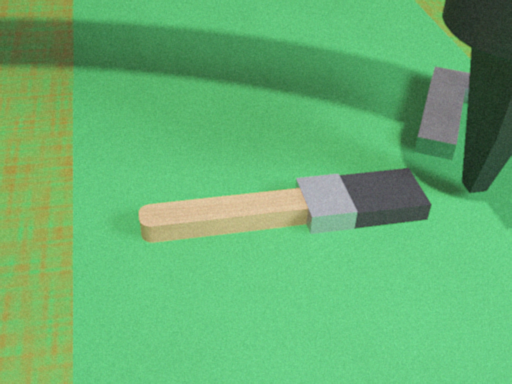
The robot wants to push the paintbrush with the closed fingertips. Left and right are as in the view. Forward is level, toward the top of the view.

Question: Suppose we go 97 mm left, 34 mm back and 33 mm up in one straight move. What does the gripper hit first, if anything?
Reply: Nothing
